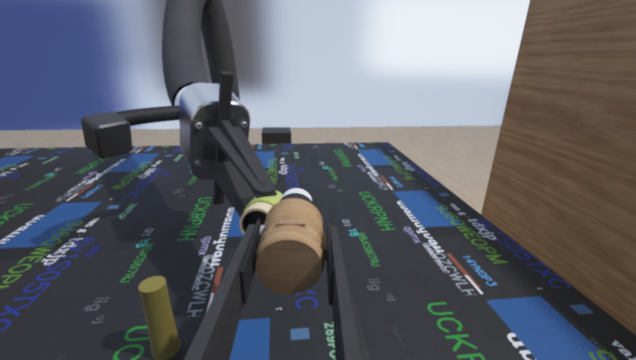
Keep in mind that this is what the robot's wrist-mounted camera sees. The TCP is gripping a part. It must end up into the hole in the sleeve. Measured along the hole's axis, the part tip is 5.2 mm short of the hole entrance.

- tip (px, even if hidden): [296, 202]
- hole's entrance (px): [257, 225]
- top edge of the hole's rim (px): [256, 211]
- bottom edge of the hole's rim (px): [258, 239]
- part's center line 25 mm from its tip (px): [293, 225]
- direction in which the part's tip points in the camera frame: [-0.01, -0.37, 0.93]
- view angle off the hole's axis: 29.3°
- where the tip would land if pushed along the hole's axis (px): [298, 198]
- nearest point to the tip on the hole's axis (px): [254, 229]
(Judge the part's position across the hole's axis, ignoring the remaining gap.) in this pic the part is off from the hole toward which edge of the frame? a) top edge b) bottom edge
a
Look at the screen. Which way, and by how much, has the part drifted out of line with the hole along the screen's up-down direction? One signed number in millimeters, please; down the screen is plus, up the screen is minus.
-17 mm
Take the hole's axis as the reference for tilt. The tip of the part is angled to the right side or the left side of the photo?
It is angled to the left side.
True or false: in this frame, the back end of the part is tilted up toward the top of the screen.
False
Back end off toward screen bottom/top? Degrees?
Toward screen bottom, 5.9°
